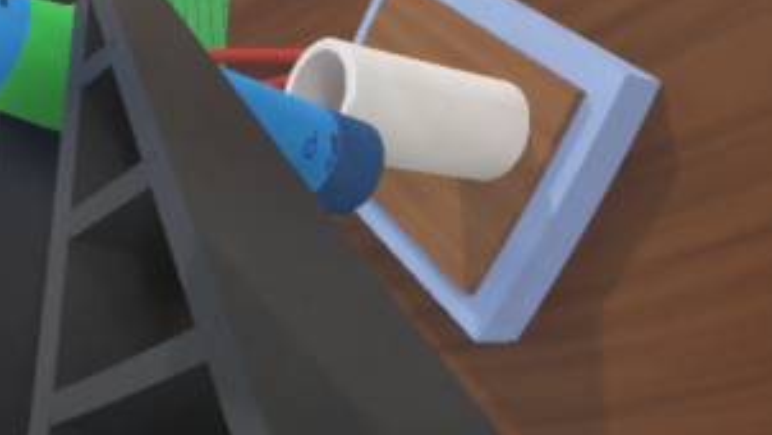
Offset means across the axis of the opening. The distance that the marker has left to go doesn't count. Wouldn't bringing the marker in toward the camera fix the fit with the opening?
No
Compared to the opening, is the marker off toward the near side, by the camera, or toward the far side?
Toward the near side, 18 mm.
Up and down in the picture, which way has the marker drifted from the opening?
Down
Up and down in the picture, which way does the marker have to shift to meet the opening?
Up
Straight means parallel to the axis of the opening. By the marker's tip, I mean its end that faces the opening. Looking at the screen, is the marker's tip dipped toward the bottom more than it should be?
Yes
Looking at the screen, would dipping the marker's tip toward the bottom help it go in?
No
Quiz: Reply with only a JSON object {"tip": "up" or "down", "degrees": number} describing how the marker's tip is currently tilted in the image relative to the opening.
{"tip": "down", "degrees": 6}
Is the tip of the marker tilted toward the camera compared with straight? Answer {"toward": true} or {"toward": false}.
{"toward": false}
